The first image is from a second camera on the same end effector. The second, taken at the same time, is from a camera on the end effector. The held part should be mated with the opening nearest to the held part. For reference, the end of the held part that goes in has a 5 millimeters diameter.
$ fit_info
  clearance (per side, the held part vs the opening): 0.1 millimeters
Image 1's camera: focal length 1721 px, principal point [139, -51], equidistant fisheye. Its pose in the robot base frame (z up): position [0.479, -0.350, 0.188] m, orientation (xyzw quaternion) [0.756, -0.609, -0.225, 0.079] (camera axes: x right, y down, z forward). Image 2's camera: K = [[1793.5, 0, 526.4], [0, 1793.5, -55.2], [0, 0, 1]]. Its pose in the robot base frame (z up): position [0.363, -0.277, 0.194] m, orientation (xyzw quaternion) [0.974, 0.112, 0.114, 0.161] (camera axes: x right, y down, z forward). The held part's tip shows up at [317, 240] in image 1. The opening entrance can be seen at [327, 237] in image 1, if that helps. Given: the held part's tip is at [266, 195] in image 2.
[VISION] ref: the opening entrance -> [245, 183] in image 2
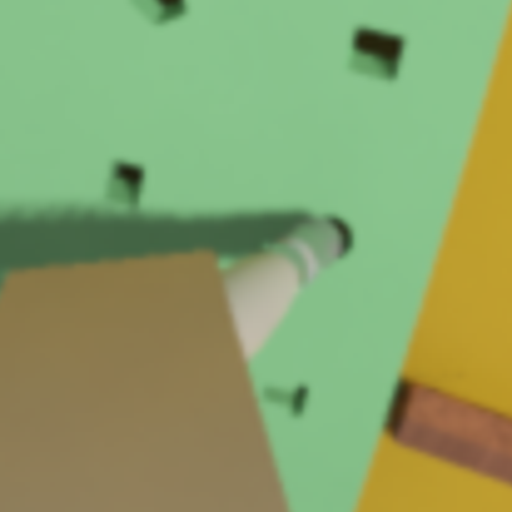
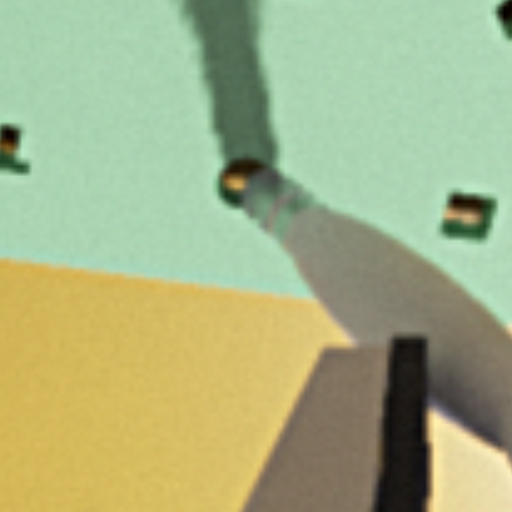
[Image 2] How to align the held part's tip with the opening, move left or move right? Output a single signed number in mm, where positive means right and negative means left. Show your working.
Tip at [266, 195], opening at [245, 183]
Gap along the axis ≈ 3.2 mm
Pushed straight in, it lands at [264, 178]
Its miss has a component of 20.1 px right
Scale that way ≈ 11.35 px/mm
Offset = 20.1 / 11.35 = 1.8 mm
=> -1.8
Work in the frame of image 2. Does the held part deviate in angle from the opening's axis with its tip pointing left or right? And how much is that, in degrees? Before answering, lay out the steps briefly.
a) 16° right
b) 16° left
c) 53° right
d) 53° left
Tip at [266, 195]
30 mm back along its center line: [395, 305]
If it were straight, that would be at [288, 389]
The difference has a component of 114.5 px right
At about 13.89 px/mm, that's 114.5 / 13.89 = 8.2 mm
Its rear end leans asin(8.2 / 30) = 16° that way, so its tip points left
=> b
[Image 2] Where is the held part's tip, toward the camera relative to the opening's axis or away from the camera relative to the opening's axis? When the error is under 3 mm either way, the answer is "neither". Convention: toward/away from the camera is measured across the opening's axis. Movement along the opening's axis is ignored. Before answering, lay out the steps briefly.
Image 2: tip at [266, 195], opening at [245, 183]
Image 1: tip at [317, 240], opening at [327, 237]
Let g be the gap along the axis, d the offset away from image 2's camera, and s the offset to the right in image 2
s ≈ 1.8 mm
In image 2 it looks 1.2 mm out along the axis: 0.46 g + 0.89 d - 0.01 s = 1.2
In image 1 it looks 0.5 mm out along the axis: 0.56 g - 0.25 d - 0.79 s = 0.5
Solving: g = 3.3 mm, d = -0.3 mm
=> neither
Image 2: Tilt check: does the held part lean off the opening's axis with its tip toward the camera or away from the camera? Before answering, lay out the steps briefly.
Tip at [266, 195]
30 mm back along its center line: [395, 305]
If it were straight, that would be at [288, 389]
The difference has a component of 57.5 px toward the camera
At about 11.85 px/mm, that's 57.5 / 11.85 = 4.9 mm
Its rear end leans asin(4.9 / 30) = 9° that way, so its tip points away from the camera
=> away
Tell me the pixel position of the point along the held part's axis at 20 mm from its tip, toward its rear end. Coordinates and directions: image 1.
[239, 306]
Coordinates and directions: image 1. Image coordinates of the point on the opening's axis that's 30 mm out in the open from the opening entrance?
[271, 431]
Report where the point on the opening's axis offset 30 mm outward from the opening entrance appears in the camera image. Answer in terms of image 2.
[262, 371]
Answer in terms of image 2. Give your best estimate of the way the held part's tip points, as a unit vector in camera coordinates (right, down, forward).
[-0.44, -0.14, 0.89]
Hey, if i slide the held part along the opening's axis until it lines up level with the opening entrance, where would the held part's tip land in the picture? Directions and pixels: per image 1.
[322, 222]
